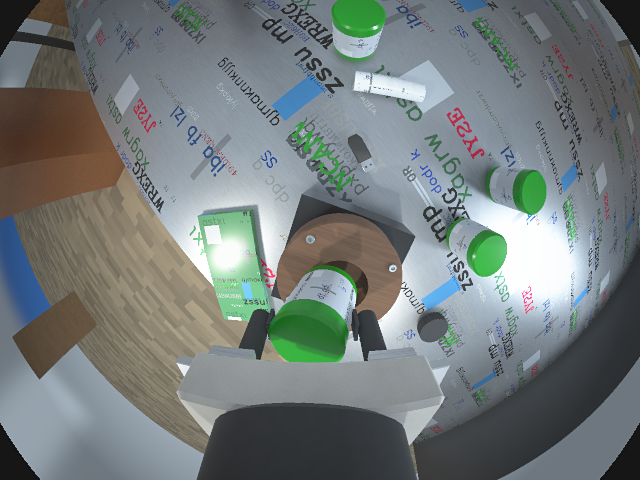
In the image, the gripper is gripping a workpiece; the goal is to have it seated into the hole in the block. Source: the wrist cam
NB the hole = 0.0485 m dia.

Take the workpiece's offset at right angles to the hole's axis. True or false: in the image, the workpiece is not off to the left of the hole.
False
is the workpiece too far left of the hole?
yes
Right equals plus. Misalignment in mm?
-8 mm
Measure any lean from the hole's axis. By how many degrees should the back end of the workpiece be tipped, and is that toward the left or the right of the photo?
9°, toward the right.
